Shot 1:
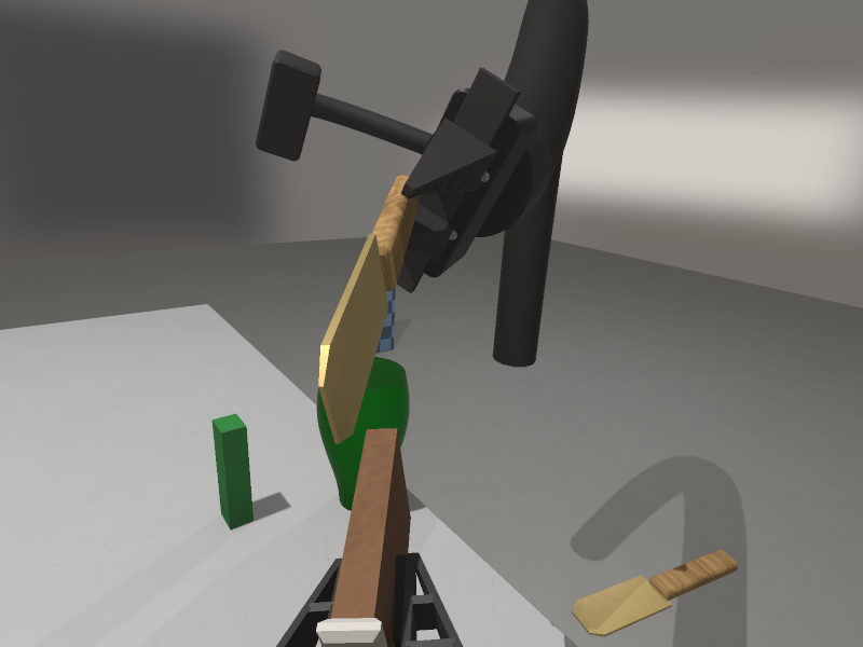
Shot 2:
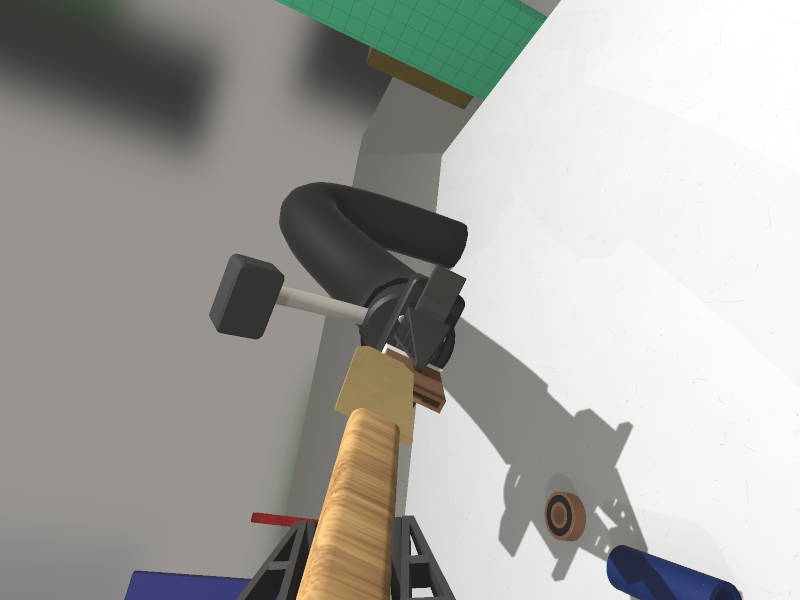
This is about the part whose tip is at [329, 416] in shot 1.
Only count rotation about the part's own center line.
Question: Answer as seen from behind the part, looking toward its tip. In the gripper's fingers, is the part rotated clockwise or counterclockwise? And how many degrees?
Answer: 31° clockwise
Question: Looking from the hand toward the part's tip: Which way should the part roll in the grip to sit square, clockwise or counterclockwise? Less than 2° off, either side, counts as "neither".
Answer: counterclockwise
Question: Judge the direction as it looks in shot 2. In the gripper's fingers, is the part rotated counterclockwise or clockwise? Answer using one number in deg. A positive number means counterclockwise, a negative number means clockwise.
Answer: -31
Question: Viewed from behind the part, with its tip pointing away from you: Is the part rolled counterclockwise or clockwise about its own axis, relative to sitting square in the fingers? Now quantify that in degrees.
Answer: 31° clockwise
